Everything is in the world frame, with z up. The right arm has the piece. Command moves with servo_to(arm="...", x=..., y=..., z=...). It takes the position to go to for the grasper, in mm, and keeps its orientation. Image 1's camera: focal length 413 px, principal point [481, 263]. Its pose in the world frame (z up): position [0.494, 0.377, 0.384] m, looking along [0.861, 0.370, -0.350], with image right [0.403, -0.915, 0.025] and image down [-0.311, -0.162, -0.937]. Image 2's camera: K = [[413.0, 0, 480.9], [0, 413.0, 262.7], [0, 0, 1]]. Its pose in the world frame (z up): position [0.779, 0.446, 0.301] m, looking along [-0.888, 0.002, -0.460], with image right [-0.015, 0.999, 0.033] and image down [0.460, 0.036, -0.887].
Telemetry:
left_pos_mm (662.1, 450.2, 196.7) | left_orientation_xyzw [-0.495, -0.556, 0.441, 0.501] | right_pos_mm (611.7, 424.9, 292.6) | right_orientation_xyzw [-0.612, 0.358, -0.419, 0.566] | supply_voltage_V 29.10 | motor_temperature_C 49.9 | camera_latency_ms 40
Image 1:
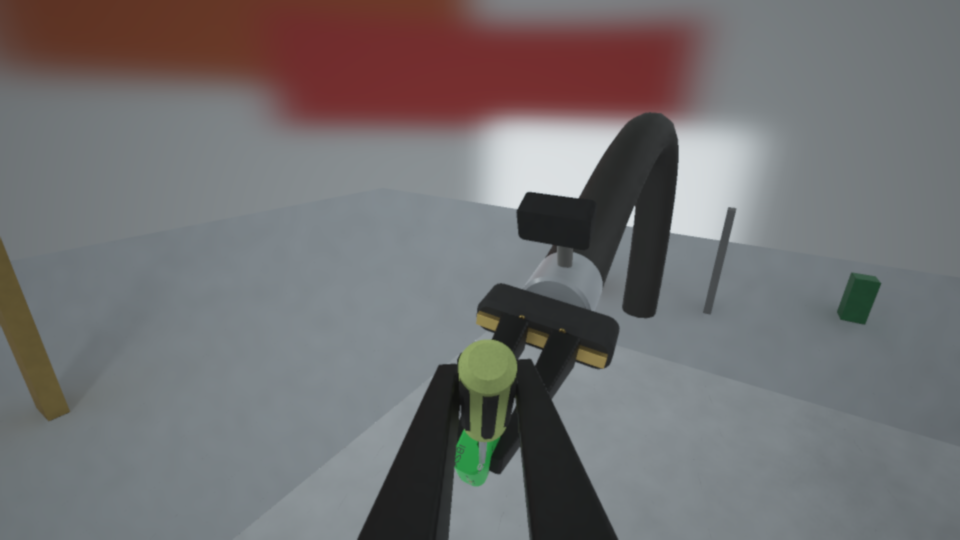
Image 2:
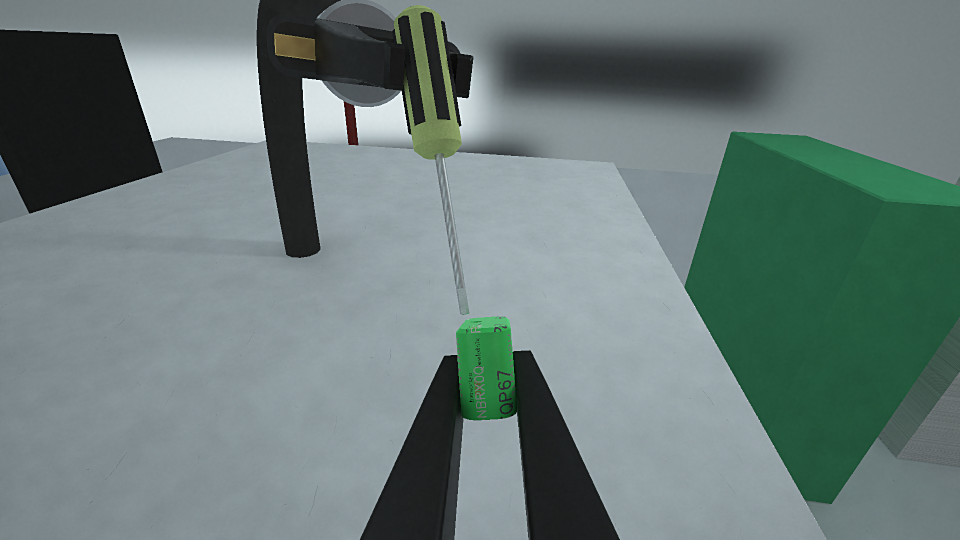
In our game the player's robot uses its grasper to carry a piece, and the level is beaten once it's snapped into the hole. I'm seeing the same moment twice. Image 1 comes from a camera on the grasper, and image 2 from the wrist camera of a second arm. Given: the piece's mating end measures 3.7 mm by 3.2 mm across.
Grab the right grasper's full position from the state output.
(611.7, 424.9, 292.6)
